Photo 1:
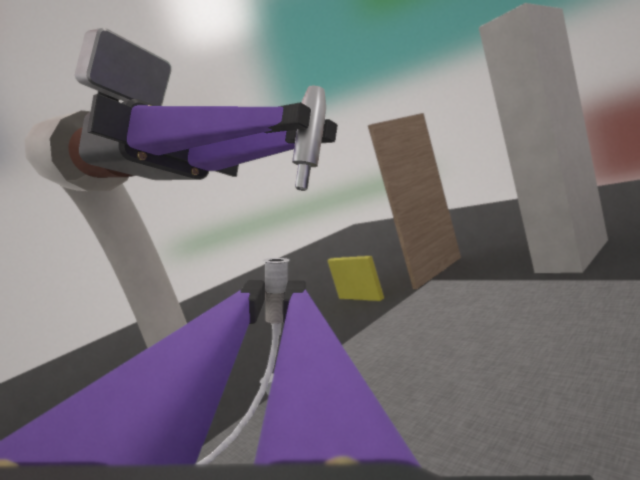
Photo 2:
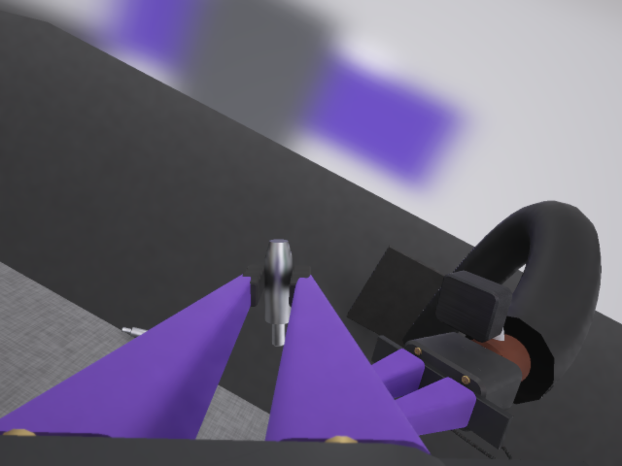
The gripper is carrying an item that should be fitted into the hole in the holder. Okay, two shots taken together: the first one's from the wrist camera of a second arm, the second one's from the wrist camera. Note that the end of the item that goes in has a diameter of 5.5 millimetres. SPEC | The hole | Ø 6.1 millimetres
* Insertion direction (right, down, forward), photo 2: [-0.23, 0.96, 0.17]
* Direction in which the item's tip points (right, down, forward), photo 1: [-0.15, 0.99, -0.03]
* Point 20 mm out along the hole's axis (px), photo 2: (314, 366)
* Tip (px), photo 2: (278, 344)
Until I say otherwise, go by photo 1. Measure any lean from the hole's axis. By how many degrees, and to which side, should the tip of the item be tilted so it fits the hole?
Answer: 8.8° to the right
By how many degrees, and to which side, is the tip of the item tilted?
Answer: 8.8° to the left
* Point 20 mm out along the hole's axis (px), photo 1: (275, 209)
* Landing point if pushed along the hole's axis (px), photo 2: (264, 403)
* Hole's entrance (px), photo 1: (276, 260)
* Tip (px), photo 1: (301, 190)
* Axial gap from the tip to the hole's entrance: 27.2 mm
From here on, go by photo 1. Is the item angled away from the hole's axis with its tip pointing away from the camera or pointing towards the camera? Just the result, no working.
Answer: Towards
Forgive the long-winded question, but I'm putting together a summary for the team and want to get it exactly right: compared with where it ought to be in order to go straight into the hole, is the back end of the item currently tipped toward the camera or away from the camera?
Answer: Away
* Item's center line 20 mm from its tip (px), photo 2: (278, 297)
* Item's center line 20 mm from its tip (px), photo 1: (308, 142)
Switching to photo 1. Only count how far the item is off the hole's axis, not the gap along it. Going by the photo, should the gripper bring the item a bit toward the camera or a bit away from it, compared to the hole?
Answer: A bit toward the camera, 13.3 mm.
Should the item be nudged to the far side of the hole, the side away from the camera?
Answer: No
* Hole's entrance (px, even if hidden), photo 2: (303, 408)
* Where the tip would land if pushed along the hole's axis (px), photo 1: (301, 254)
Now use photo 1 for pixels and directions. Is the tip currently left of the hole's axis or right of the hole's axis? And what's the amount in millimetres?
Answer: 10.1 mm right
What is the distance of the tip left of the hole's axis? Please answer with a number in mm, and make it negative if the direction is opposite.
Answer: -10.1
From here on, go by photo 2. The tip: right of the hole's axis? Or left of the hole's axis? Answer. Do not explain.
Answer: Left
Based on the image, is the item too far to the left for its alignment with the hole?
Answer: Yes
